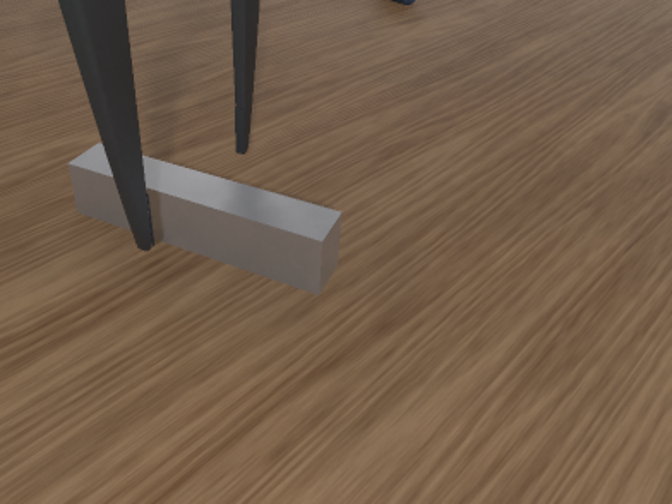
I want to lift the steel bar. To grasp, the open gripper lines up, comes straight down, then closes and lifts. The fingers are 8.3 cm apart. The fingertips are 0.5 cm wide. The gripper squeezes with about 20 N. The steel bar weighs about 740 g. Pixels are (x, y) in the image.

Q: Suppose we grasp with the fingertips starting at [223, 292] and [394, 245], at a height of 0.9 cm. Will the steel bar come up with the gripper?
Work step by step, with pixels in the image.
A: Way in: clear.
The fingers overlap it by 2.1 cm from their tips.
They meet a corner or a slope.
That's too steep for friction to hold.
Answer: No.
